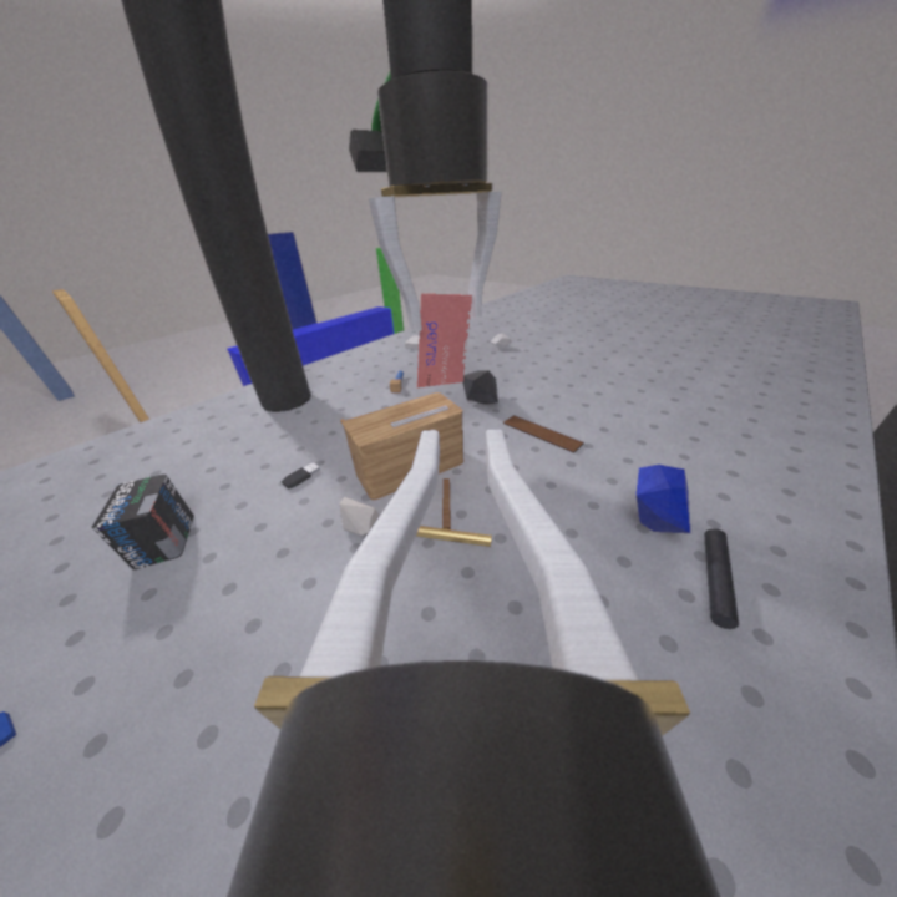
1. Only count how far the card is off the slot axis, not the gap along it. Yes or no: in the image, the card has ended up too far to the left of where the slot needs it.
No

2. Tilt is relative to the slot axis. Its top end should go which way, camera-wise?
Toward the camera.

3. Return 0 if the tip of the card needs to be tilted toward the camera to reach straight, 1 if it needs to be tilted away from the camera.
1

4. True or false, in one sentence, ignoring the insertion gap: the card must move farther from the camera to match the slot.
False, it must not move farther from the camera.

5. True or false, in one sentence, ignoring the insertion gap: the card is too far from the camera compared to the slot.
True, it is too far from the camera.

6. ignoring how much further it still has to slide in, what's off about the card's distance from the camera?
it's too far

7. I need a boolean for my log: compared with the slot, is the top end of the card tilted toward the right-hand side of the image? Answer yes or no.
yes

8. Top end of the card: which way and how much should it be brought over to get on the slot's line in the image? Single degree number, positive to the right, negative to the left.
-8°
